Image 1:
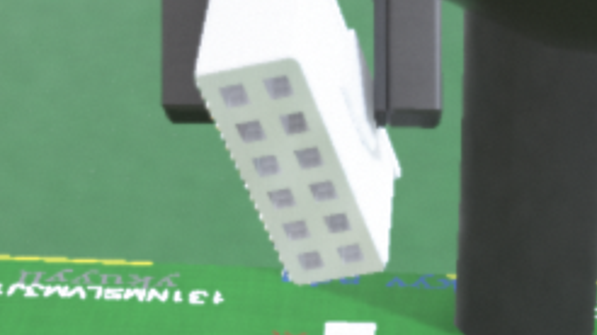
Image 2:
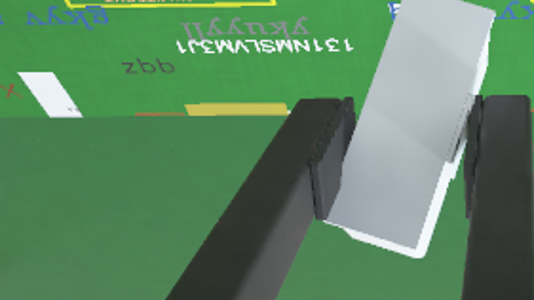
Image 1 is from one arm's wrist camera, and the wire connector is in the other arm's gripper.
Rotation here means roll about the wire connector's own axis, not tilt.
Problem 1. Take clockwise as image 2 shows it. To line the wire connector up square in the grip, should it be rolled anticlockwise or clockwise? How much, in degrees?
Anticlockwise, 18°
